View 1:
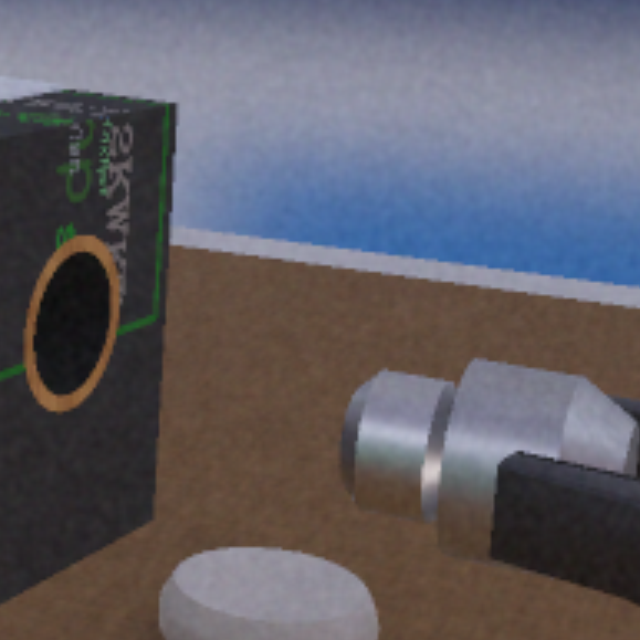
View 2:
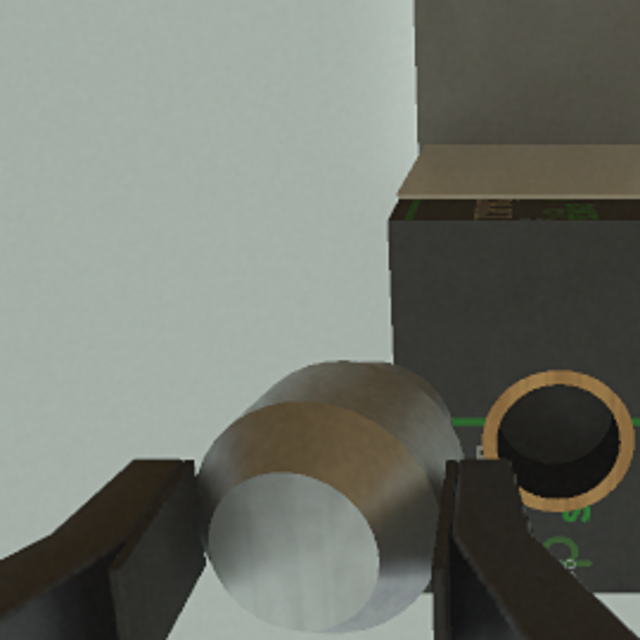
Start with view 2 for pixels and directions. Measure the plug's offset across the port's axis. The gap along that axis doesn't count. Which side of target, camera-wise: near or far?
Near.

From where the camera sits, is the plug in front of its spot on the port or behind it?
in front

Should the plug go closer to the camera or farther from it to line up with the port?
Farther

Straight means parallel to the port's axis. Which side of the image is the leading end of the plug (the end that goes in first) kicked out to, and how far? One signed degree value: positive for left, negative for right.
-8°

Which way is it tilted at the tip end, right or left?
right

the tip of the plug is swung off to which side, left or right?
right

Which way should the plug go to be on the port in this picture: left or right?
right

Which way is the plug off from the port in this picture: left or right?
left

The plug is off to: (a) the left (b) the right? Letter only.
a
